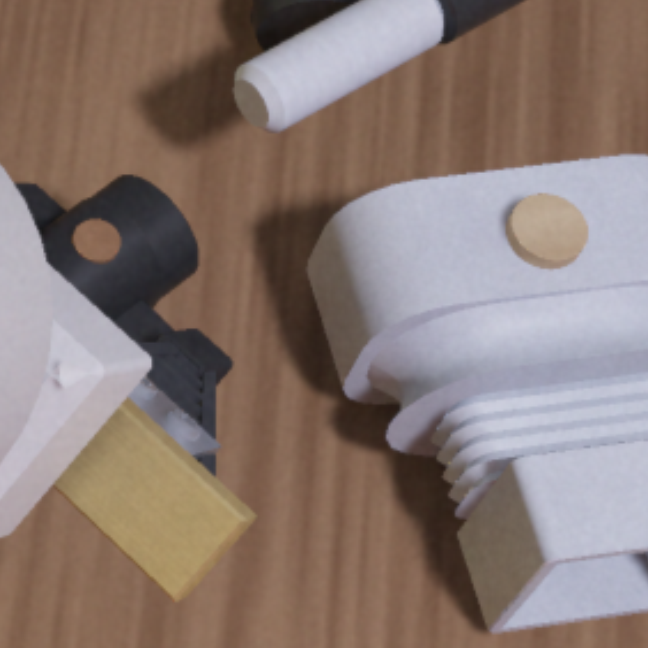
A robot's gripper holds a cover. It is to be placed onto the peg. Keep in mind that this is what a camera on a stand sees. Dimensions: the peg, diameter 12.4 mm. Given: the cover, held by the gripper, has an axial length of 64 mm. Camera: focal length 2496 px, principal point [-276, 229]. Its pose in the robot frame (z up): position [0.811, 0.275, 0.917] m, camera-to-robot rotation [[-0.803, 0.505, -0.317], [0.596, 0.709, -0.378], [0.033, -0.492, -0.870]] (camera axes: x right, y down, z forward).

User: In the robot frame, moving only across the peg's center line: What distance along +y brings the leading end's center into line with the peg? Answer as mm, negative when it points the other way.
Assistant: -5.7
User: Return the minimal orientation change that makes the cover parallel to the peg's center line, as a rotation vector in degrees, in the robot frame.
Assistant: [0, 0, -7]
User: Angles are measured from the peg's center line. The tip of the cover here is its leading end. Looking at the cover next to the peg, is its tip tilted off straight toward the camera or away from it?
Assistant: Its tip is tilted off away from the camera.
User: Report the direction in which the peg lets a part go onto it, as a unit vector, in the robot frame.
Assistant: [-1.00, 0.08, 0.00]
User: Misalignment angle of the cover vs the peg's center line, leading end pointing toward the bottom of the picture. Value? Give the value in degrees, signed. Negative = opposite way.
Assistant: -7
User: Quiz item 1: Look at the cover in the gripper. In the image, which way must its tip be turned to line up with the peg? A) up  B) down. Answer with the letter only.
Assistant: B
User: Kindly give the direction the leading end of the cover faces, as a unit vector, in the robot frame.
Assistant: [-1.00, -0.05, 0.01]
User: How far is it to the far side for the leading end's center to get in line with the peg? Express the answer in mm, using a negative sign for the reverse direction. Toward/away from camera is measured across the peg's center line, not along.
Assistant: -9.4
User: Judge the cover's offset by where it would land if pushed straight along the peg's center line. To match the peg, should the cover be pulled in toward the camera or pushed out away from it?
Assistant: Pulled in
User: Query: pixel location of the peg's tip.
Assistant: [251, 103]
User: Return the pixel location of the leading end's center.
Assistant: [155, 225]
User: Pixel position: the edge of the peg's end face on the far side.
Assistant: [239, 110]
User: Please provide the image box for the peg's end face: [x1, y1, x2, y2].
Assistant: [233, 79, 268, 128]
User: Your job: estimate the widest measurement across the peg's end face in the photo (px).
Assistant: 54 px
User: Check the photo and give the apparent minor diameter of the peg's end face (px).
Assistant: 26 px
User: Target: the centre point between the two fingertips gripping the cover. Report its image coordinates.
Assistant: [116, 289]
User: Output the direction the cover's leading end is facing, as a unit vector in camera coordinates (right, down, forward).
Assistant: [0.77, -0.54, 0.33]
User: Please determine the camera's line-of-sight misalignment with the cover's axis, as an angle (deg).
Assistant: 63 degrees
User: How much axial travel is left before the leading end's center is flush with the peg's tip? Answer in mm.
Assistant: 20.8 mm
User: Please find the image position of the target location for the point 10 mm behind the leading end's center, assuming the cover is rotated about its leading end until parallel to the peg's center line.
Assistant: [106, 252]
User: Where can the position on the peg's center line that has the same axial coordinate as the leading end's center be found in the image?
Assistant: [148, 160]
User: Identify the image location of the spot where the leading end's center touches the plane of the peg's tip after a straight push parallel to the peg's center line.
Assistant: [256, 168]
